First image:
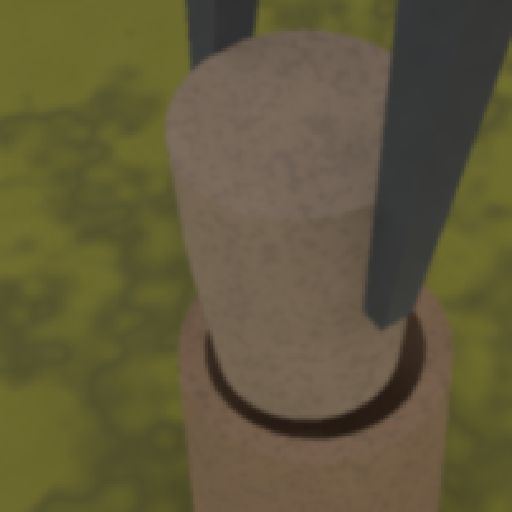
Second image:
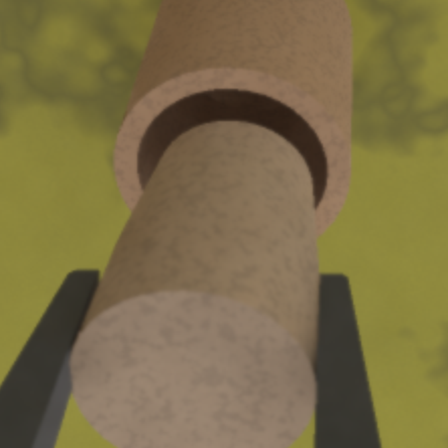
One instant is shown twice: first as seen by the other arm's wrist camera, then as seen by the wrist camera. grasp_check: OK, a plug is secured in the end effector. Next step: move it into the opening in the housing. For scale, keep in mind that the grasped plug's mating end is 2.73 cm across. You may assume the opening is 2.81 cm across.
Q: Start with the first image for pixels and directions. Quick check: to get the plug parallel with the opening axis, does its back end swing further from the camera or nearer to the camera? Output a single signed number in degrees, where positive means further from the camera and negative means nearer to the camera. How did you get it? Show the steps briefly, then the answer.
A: If it were straight, the plug would be seen about 37° from end-on
It's seen about 38° from end-on
Its back end leans 38 - 37 = 1° further from the camera, so its leading end points nearer to the camera
=> -1

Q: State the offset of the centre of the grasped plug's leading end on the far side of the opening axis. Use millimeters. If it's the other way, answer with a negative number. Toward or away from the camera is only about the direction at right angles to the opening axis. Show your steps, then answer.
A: The first image: leading end at (308, 345), opening at (314, 347)
The second image: leading end at (234, 186), opening at (232, 170)
Let g be the gap along the axis, d the offset away from the first image's camera, and s the offset to the right in the first image
s ≈ -0.8 mm
In the first image it looks 0.2 mm out along the axis: 0.6 g + 0.8 d = 0.2
In the second image it looks 2.2 mm out along the axis: 0.58 g - 0.38 d - 0.72 s = 2.2
Solving: g = 2.0 mm, d = -1.2 mm
=> -1.2

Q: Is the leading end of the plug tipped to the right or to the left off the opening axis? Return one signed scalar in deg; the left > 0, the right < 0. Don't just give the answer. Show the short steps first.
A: Leading end at (308, 345)
30 mm back along its center line: (300, 180)
If it were straight, that would be at (306, 185)
The difference has a component of 6.4 px to the left
At about 8.88 px/mm, that's 6.4 / 8.88 = 0.7 mm
Its back end leans asin(0.7 / 30) = 1° that way, so its leading end points to the right
=> -1

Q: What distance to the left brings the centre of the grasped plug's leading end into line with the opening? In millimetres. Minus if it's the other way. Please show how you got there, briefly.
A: Leading end at (308, 345), opening at (314, 347)
Gap along the axis ≈ 2.1 mm
Pushed straight in, it lands at (308, 355)
Its miss has a component of 6.5 px to the left
Scale that way ≈ 7.9 px/mm
Offset = 6.5 / 7.9 = 0.8 mm
=> -0.8
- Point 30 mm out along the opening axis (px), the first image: (314, 188)
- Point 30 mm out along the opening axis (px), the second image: (209, 309)
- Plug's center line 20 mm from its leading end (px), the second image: (215, 276)
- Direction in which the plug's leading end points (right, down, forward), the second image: [0.05, -0.49, 0.87]
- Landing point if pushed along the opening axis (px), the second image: (235, 178)
